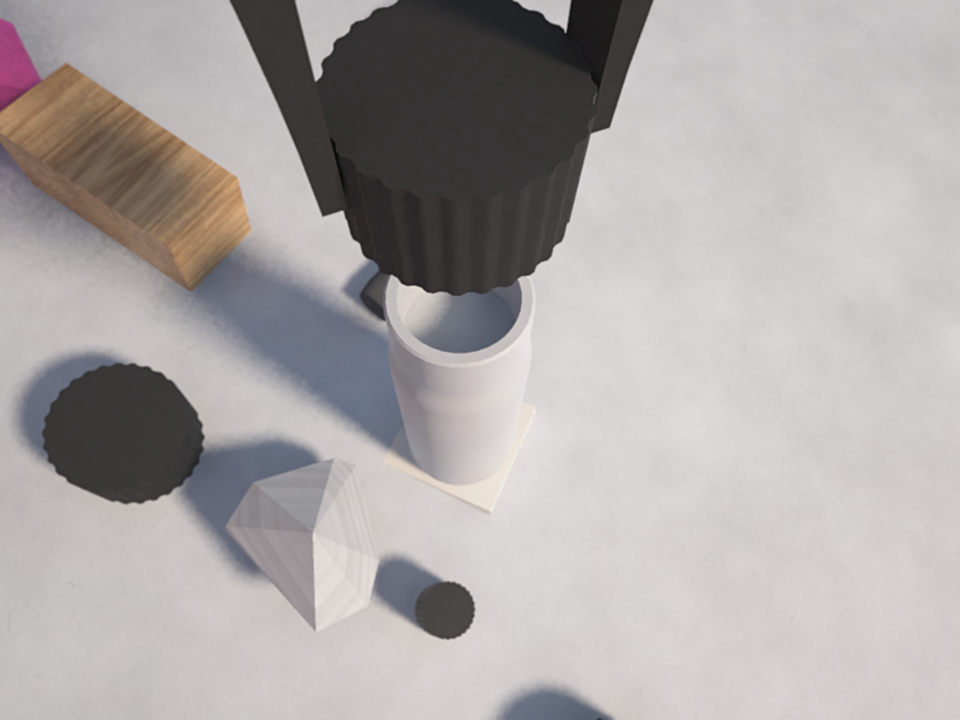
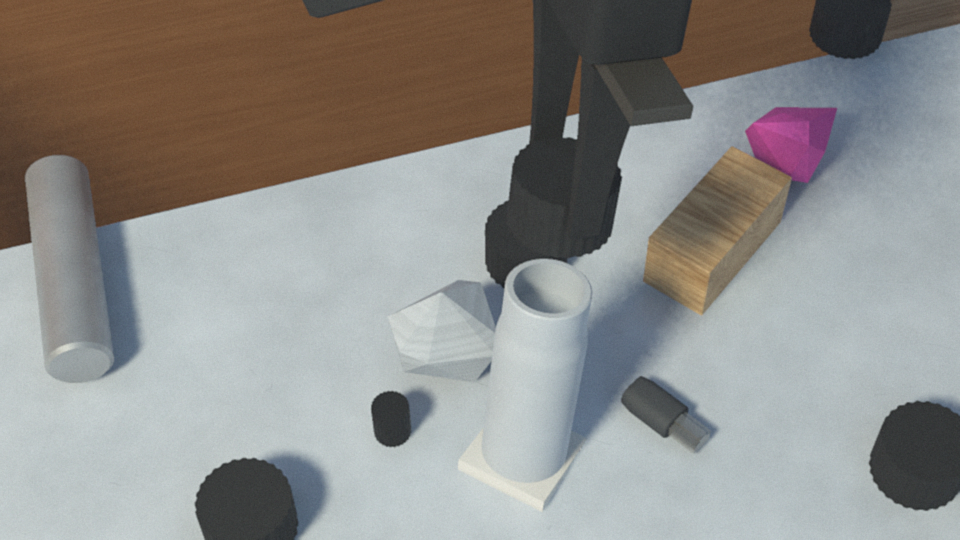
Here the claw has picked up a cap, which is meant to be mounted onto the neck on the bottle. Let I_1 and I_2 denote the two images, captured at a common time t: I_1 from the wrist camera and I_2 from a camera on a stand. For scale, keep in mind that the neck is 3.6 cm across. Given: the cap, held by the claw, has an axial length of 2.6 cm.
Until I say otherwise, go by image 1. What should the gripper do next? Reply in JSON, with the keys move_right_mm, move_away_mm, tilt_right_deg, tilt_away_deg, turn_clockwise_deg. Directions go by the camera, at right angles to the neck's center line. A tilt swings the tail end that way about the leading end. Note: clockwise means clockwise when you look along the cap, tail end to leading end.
{"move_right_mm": 0.1, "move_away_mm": -0.1, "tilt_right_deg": 0, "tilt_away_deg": 0, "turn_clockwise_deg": 0}
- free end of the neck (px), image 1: (459, 296)
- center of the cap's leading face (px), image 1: (458, 197)
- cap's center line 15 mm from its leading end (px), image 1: (457, 138)
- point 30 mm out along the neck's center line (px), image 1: (458, 218)
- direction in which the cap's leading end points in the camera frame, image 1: [-0.02, 0.41, 0.91]
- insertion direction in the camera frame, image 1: [-0.02, 0.42, 0.91]
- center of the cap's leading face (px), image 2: (559, 221)
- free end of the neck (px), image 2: (548, 287)
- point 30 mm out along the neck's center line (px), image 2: (557, 233)
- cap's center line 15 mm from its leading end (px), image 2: (564, 192)
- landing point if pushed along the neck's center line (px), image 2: (549, 287)
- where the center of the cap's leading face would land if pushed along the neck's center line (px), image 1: (459, 296)
